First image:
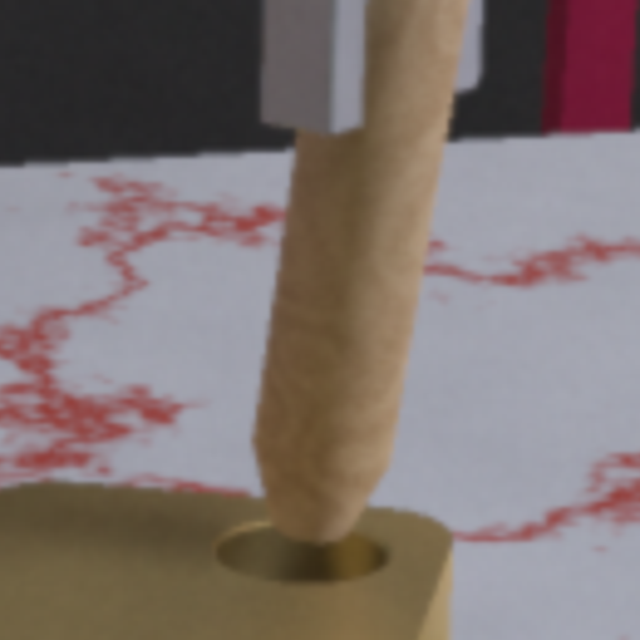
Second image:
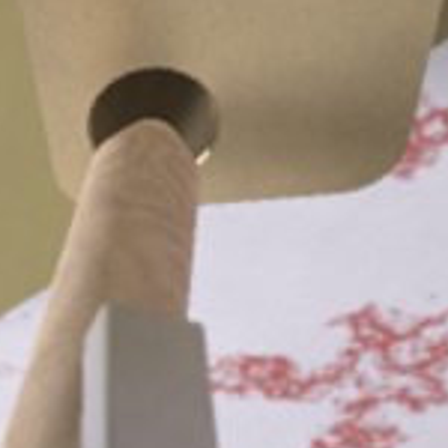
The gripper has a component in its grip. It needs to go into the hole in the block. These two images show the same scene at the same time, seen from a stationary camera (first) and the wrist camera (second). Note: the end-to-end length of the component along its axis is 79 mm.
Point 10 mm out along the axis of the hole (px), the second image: [157, 168]
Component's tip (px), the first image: [309, 522]
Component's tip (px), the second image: [151, 147]
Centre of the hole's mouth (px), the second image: [154, 127]
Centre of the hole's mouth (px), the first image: [301, 550]
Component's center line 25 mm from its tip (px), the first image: [341, 325]
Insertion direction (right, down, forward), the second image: [-0.01, -0.74, 0.67]
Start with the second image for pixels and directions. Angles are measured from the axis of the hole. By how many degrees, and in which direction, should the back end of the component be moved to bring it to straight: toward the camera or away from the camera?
8°, away from the camera
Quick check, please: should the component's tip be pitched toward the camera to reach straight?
Yes
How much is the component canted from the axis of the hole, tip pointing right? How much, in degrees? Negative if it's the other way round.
8
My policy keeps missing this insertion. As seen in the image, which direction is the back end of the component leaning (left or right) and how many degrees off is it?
Left, 8 degrees
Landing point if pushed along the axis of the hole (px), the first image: [309, 546]
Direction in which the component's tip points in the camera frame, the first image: [-0.13, 0.85, 0.51]
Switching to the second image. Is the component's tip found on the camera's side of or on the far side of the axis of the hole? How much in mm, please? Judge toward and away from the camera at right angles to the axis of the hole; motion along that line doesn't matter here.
1 mm to the far side
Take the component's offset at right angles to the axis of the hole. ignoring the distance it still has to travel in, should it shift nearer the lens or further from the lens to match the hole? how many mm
nearer the lens, 1 mm
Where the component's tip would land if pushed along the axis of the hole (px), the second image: [150, 135]
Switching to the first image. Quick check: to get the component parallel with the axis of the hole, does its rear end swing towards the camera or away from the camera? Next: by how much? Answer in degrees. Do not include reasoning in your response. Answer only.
9° away
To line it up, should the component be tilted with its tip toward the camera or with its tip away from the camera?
Tilt it 9° with its tip toward the camera.
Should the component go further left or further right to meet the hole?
left
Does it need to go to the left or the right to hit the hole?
left
